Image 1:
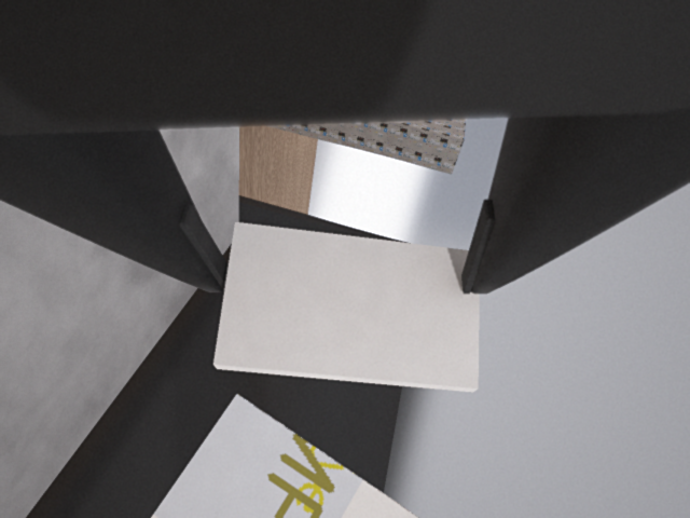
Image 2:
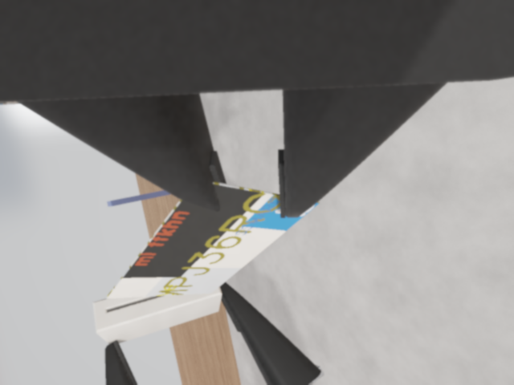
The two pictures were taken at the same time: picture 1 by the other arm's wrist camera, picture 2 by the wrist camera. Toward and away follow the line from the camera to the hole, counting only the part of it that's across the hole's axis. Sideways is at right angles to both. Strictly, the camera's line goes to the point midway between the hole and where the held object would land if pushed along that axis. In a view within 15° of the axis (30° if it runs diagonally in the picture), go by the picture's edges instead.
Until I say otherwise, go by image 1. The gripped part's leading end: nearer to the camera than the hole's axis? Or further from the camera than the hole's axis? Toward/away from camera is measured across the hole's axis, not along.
nearer
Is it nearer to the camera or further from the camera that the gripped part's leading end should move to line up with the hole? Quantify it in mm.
further, 6.8 mm
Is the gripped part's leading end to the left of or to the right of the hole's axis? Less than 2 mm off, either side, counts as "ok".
ok
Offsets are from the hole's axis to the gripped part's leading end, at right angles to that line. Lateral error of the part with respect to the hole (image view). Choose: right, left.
Left
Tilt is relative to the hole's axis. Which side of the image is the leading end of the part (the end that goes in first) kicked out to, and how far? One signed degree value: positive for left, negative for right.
-28°
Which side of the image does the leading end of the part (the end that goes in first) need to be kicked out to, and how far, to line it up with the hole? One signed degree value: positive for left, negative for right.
28°
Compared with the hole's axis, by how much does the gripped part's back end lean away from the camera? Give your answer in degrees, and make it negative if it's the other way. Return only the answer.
-4
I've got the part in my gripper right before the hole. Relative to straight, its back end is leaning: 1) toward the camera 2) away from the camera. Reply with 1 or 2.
1
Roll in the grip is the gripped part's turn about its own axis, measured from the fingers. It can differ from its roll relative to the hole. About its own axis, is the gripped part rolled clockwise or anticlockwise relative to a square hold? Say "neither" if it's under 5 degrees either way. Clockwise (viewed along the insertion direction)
anticlockwise
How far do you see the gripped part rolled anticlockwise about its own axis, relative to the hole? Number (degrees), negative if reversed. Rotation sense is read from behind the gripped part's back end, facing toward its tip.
-4
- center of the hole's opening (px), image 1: [342, 380]
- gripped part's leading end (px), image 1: [329, 456]
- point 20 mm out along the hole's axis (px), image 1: [335, 460]
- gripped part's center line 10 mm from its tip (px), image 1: [306, 495]
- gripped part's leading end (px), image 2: [163, 294]
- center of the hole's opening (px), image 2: [159, 294]
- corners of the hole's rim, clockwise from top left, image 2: [107, 308], [207, 279], [208, 282], [107, 311]
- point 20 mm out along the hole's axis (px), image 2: [156, 282]
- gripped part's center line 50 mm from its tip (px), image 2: [214, 244]
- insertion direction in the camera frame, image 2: [-0.14, 0.55, 0.83]
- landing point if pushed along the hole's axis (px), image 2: [166, 305]
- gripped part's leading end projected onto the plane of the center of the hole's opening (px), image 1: [336, 379]
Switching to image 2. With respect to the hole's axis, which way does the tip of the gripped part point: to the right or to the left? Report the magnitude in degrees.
left, 28 degrees
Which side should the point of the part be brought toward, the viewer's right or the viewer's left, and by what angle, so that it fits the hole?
The viewer's right, 28°
